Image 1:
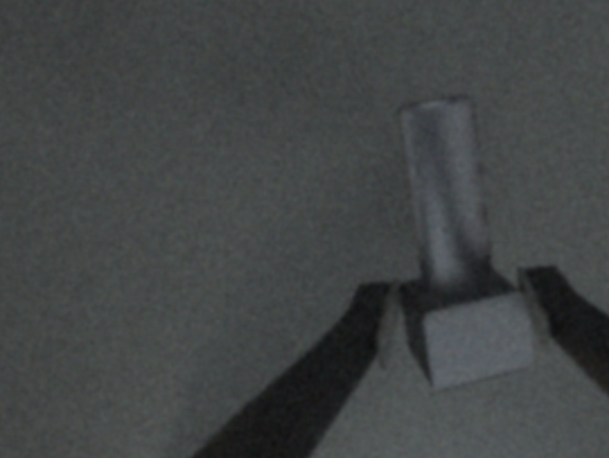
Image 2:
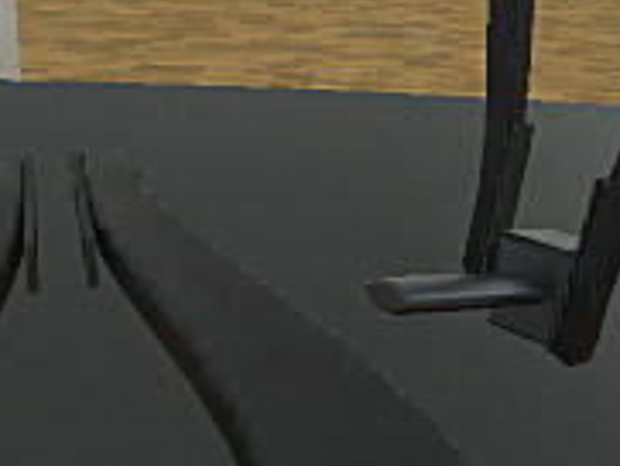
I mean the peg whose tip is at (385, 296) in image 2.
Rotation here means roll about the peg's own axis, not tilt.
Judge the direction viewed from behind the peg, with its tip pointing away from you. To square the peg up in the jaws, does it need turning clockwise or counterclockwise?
Counterclockwise
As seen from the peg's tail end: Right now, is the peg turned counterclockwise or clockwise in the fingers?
Clockwise
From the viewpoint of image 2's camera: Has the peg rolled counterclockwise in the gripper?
Yes
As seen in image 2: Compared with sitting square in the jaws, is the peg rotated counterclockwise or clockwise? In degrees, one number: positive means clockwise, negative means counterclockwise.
-16
